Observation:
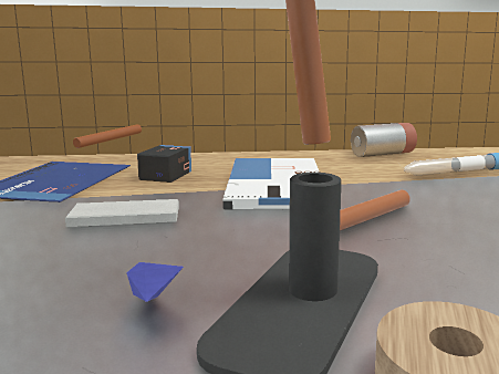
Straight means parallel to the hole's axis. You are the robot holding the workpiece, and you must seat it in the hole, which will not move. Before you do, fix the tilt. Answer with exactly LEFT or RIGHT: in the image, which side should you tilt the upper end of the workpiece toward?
RIGHT

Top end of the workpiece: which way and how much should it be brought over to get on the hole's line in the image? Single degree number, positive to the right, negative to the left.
8.0°

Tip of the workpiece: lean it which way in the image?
Left

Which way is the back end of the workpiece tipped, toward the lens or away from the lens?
Away from the lens

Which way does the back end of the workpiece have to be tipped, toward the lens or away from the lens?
Toward the lens
